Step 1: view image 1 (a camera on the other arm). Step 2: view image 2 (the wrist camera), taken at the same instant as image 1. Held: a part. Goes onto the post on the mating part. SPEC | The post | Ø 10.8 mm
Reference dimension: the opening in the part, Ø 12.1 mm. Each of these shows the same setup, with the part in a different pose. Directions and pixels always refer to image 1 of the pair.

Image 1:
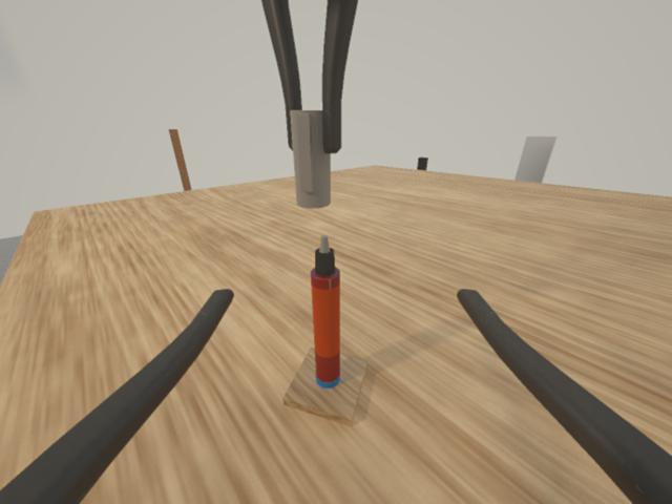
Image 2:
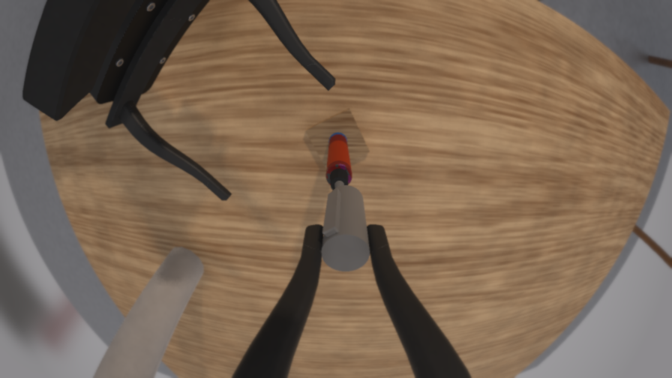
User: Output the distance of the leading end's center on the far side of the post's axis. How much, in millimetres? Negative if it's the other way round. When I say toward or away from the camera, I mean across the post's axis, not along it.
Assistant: 0
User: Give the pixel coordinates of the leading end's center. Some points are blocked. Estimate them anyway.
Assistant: (313, 203)
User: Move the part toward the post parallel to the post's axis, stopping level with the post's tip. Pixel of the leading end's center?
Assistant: (315, 237)
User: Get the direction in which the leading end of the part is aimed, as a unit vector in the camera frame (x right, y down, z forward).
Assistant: [-0.01, 0.89, 0.46]

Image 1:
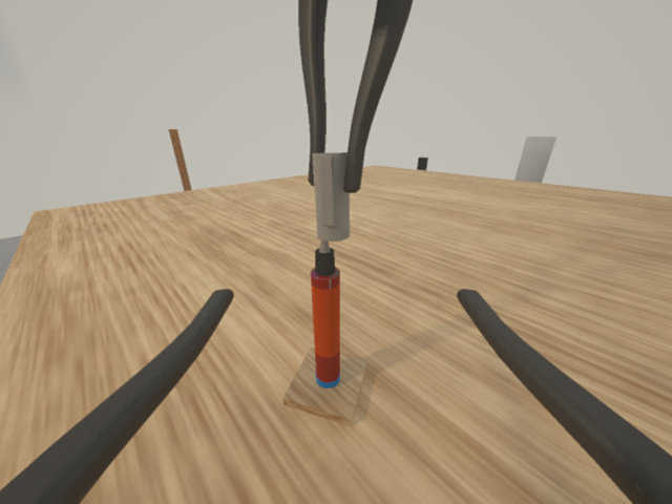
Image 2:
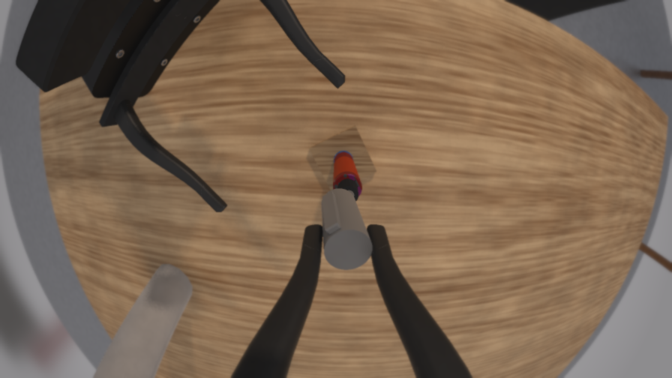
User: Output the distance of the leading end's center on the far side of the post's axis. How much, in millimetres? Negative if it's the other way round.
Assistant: -3
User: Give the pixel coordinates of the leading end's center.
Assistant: (333, 236)
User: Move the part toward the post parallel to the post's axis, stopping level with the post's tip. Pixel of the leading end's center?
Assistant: (333, 238)
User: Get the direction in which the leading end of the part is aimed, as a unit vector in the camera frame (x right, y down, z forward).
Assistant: [0.03, 0.94, 0.34]

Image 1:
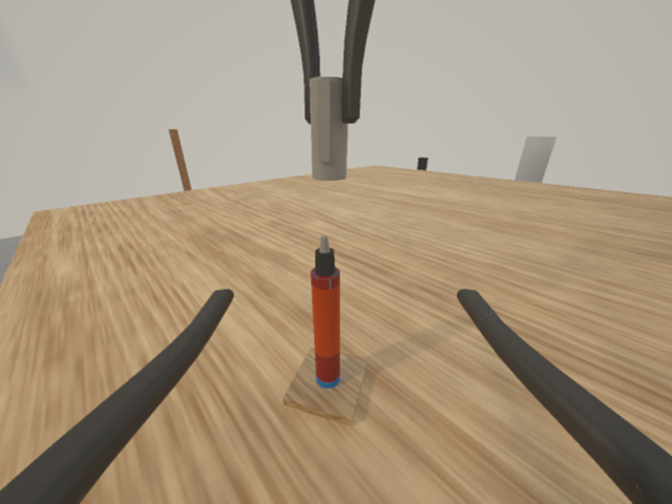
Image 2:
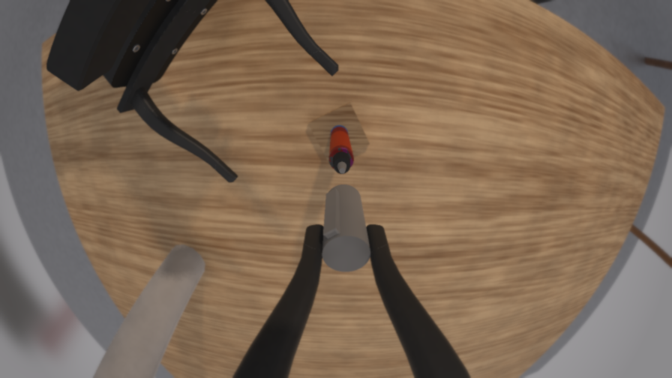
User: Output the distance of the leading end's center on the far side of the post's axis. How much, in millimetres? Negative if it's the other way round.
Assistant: 3
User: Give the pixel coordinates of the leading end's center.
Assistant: (329, 178)
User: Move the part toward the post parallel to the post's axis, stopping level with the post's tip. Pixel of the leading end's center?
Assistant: (330, 234)
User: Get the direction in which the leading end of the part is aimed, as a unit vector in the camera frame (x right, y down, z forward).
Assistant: [-0.02, 0.91, 0.41]
